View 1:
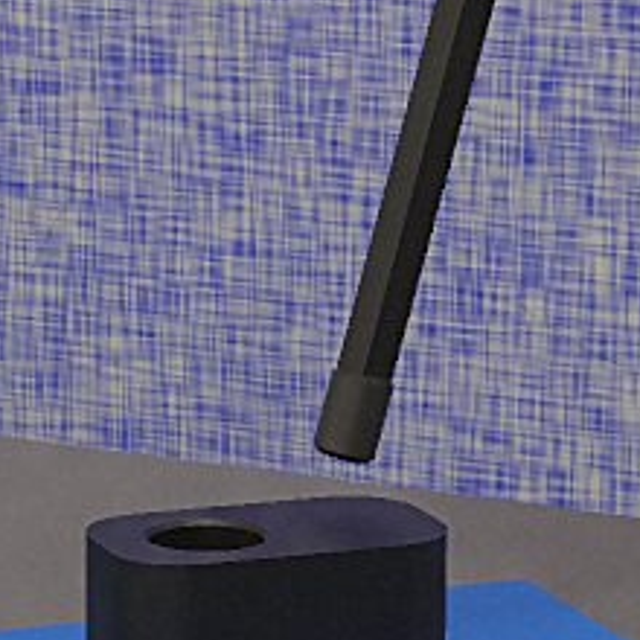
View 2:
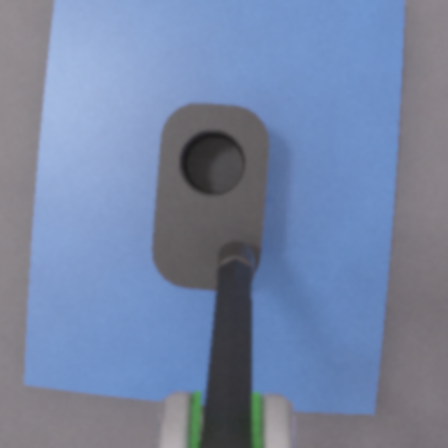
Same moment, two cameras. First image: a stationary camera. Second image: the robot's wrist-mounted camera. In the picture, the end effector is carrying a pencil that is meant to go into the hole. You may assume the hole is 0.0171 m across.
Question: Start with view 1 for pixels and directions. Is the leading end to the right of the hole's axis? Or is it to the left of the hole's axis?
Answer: Right
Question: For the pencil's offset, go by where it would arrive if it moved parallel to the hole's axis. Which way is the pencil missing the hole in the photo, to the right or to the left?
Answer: It's missing it to the right.
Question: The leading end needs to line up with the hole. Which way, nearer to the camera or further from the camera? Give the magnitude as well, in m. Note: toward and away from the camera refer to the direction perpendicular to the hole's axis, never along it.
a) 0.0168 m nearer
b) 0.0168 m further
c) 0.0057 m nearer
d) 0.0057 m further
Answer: a
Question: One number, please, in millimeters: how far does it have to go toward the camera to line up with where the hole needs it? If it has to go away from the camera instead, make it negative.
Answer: +16.8 mm
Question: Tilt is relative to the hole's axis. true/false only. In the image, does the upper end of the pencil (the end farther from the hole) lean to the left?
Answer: false
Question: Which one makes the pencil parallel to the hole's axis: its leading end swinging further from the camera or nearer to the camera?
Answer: Further
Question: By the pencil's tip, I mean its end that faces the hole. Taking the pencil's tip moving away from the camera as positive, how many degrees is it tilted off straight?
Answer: -6°
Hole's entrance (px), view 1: [206, 535]
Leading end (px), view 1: [342, 456]
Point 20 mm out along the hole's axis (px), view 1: [206, 401]
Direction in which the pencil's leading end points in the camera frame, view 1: [-0.26, 0.95, 0.18]
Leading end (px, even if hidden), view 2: [235, 256]
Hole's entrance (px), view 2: [212, 162]
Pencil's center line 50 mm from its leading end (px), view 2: [231, 343]
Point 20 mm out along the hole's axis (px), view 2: [209, 160]
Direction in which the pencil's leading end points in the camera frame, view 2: [0.02, -0.18, 0.98]
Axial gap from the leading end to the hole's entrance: 0.0078 m
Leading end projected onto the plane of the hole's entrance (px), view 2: [235, 253]
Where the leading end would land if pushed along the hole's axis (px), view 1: [341, 507]
